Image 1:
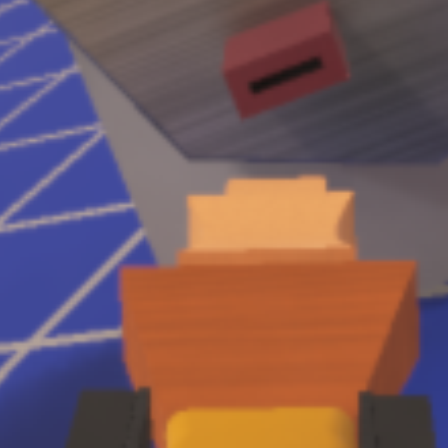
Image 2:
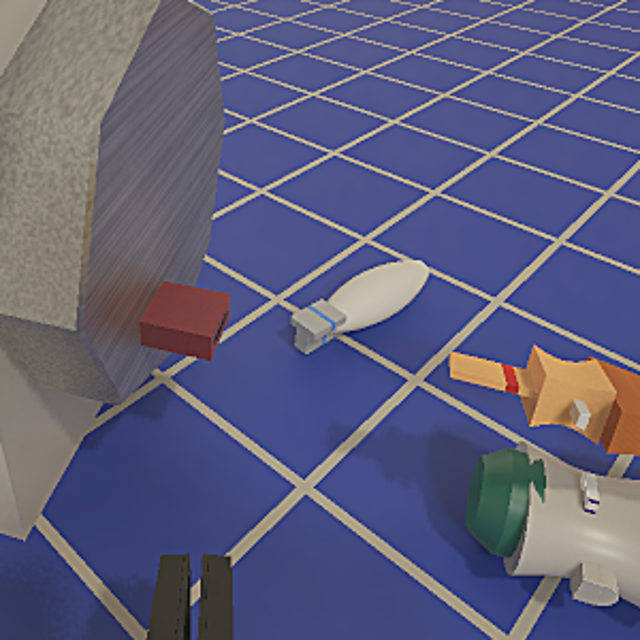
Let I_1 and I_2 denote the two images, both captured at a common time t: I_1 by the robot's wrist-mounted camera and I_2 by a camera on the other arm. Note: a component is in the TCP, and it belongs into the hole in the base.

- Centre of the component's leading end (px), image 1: (276, 185)
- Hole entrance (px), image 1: (285, 75)
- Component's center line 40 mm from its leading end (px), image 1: (264, 391)
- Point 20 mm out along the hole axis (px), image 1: (286, 124)
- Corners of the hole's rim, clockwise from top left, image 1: (247, 83), (319, 55), (324, 67), (252, 95)
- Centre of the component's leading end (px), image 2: (450, 363)
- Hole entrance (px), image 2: (221, 326)
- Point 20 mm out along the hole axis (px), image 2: (310, 345)
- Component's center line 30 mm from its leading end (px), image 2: (614, 404)
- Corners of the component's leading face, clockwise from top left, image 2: (450, 351), (452, 370), (450, 376), (448, 358)
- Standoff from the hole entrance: 48 mm
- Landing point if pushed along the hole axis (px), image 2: (221, 316)
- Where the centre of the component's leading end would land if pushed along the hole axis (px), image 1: (277, 54)
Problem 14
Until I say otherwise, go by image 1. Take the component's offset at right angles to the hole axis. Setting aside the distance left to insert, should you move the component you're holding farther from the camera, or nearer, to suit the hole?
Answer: Farther
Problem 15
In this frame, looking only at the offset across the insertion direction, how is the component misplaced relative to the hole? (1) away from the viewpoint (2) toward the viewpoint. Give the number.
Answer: 2
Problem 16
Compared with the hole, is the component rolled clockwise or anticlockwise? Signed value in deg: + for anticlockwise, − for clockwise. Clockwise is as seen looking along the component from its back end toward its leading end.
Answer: -19
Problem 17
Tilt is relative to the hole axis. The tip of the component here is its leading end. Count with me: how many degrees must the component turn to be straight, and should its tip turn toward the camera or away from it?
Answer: 2 degrees, away from the camera.
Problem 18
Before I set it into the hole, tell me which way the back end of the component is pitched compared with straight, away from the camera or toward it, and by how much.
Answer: Away from the camera by 2°
